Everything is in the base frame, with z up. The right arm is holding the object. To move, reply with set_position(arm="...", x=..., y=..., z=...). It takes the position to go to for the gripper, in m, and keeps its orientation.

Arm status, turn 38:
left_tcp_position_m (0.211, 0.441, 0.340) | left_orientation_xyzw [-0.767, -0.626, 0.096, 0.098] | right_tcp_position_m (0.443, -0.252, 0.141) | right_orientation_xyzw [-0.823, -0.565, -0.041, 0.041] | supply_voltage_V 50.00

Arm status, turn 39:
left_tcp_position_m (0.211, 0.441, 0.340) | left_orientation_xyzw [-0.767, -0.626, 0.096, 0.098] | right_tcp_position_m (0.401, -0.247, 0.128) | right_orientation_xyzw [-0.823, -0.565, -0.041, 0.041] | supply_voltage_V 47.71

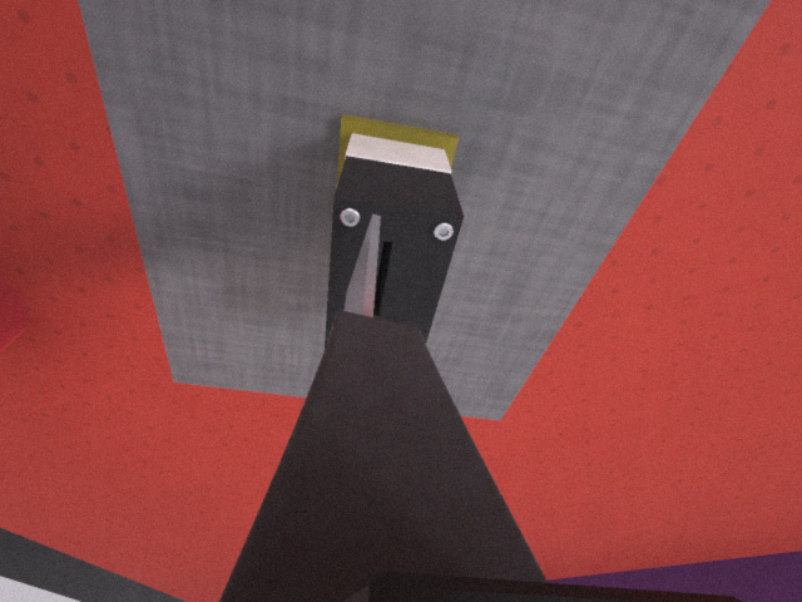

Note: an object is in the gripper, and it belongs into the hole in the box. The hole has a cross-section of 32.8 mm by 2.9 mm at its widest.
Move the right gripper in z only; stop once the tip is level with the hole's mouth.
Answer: set_position(arm="right", x=0.401, y=-0.247, z=0.120)
